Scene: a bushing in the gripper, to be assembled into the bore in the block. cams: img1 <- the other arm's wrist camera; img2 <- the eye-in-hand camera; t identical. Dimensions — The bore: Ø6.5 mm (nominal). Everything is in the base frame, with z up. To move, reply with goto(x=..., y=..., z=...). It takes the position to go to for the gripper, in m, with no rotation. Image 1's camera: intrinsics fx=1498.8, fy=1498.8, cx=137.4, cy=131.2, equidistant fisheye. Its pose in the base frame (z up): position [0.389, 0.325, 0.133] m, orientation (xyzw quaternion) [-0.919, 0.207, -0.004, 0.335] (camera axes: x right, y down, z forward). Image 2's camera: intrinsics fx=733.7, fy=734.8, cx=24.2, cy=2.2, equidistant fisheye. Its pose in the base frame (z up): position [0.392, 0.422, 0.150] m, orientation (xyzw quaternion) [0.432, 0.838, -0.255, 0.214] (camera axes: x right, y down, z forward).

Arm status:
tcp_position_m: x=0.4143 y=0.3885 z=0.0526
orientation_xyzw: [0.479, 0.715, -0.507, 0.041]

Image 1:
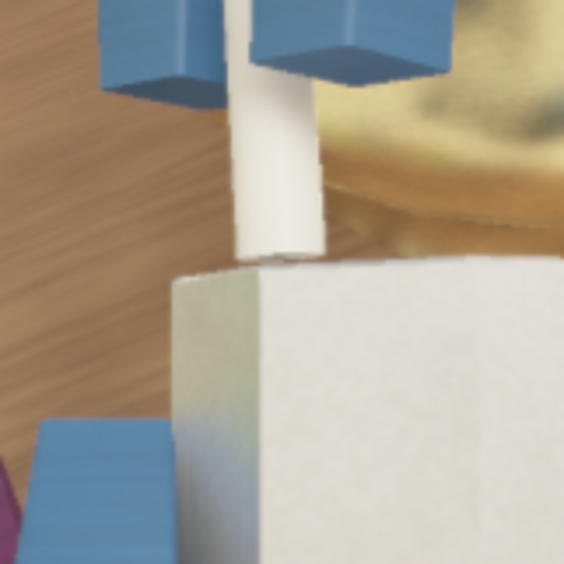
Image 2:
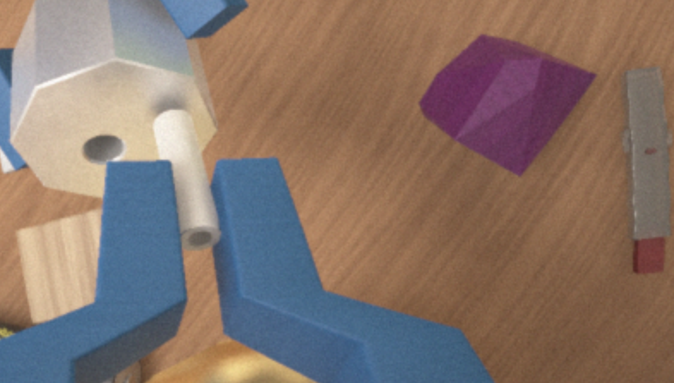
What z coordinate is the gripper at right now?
0.0526

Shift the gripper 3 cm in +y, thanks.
goto(x=0.4143, y=0.4185, z=0.0526)
